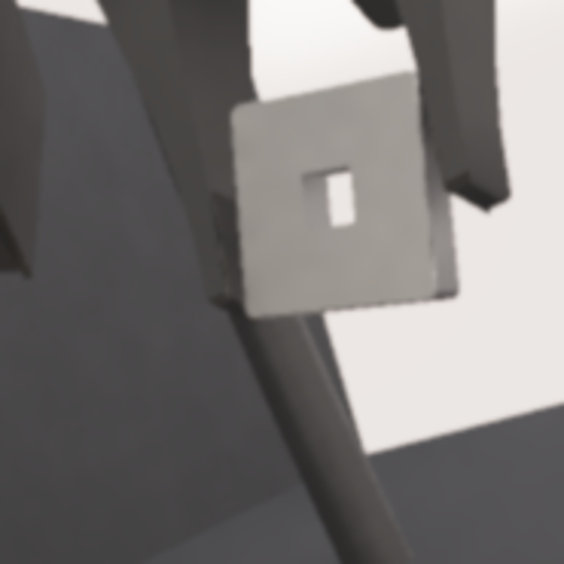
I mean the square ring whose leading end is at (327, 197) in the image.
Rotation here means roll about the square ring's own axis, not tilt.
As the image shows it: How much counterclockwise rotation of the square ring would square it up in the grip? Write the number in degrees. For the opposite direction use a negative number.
+16
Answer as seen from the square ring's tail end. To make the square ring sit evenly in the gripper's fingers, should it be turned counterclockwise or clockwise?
Clockwise
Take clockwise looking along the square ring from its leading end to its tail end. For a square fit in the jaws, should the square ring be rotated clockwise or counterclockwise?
Counterclockwise
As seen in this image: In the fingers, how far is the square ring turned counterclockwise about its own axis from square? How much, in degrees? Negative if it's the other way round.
-16
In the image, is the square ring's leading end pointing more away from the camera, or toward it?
Toward
